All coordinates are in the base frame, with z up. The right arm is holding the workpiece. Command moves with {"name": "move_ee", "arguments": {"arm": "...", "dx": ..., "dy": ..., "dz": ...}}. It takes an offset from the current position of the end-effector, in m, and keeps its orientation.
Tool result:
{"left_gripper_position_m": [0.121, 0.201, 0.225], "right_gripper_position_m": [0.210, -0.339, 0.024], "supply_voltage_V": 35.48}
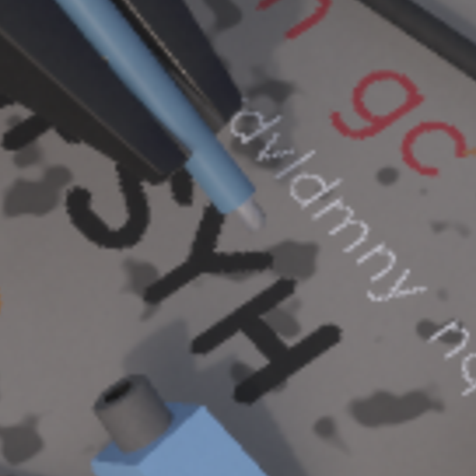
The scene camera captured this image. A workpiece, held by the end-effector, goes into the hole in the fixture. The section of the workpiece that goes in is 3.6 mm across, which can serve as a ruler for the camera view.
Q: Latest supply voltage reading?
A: 35.48 V

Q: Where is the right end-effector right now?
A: [0.210, -0.339, 0.024]

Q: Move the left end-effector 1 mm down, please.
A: {"name": "move_ee", "arguments": {"arm": "left", "dx": 0.000, "dy": 0.000, "dz": -0.001}}
